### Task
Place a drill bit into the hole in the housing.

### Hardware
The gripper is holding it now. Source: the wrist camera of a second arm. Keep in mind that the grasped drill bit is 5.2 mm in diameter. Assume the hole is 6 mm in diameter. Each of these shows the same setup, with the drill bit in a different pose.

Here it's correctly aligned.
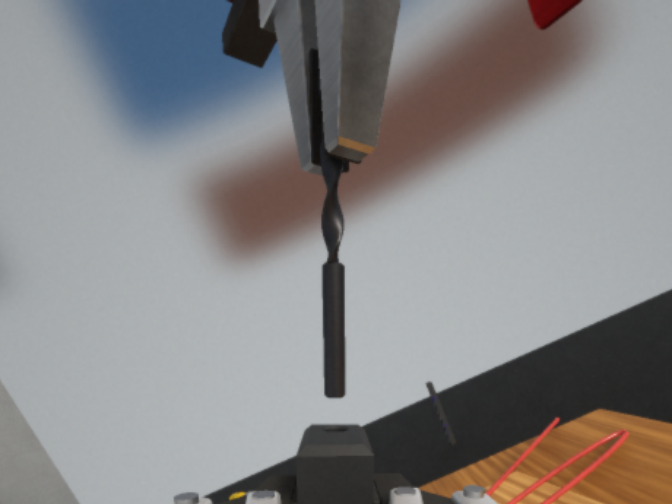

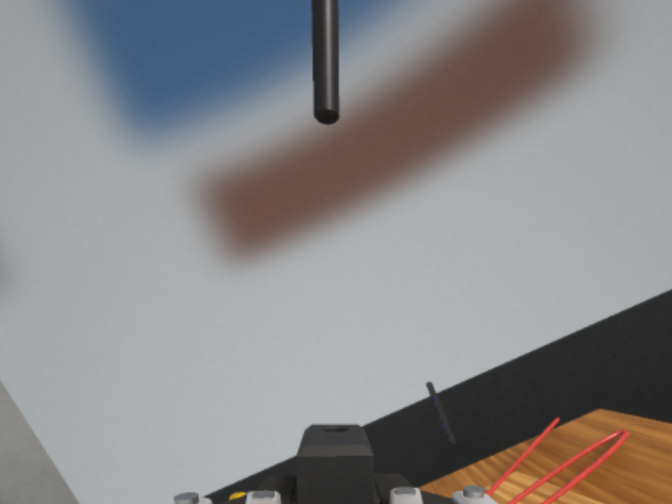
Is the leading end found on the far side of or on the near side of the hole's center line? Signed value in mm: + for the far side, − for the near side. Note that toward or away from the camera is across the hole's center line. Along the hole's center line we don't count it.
-4
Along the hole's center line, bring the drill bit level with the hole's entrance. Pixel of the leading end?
[331, 432]

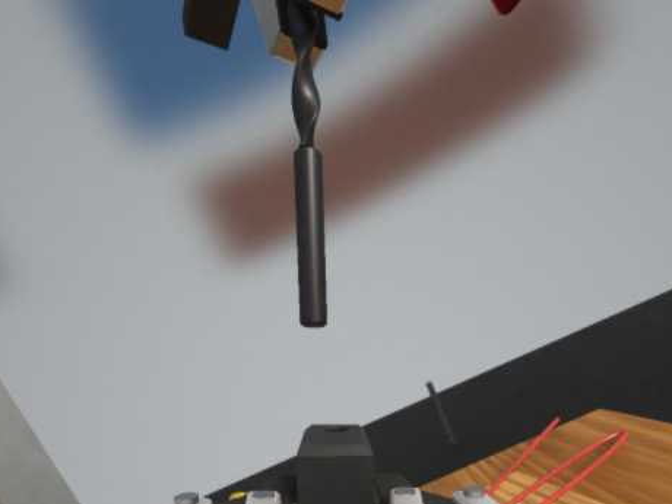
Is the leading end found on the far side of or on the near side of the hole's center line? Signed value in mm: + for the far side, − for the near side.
-19
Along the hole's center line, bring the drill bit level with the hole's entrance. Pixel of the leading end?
[316, 448]

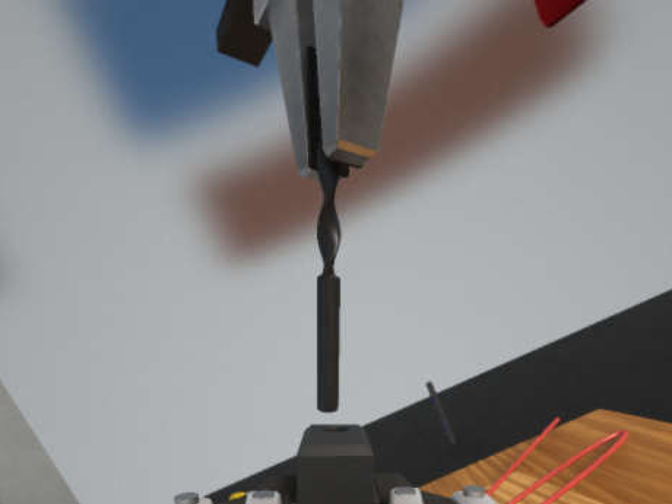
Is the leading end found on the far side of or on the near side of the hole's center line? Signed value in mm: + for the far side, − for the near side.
-1
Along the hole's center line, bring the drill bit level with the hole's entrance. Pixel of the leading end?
[328, 430]

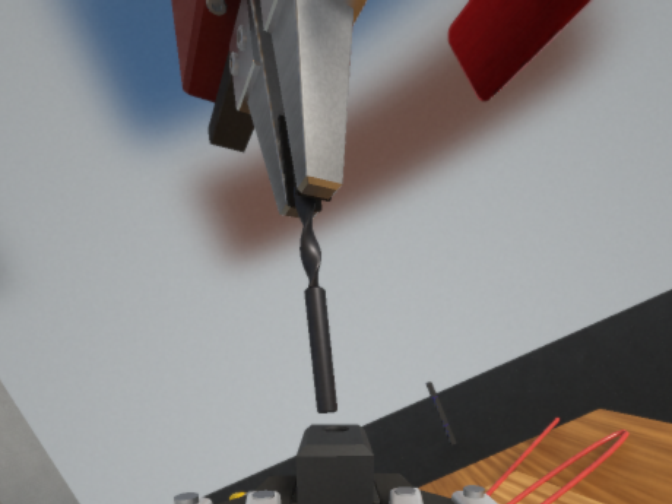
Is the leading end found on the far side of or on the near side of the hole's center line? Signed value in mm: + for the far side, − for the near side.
+2
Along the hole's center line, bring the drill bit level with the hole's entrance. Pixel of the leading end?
[327, 427]
